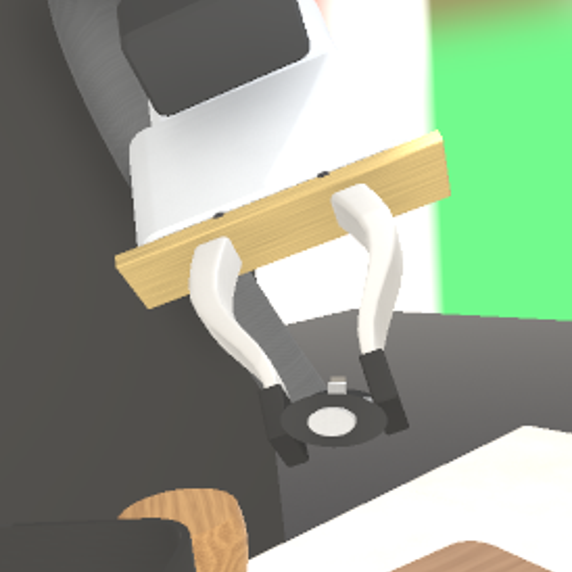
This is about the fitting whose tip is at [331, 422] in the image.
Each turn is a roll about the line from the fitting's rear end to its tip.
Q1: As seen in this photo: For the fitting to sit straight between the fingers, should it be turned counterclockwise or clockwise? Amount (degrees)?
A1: counterclockwise, 19°
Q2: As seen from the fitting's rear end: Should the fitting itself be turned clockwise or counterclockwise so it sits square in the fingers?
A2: clockwise
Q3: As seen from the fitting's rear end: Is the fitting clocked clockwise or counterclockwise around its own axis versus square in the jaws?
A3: counterclockwise
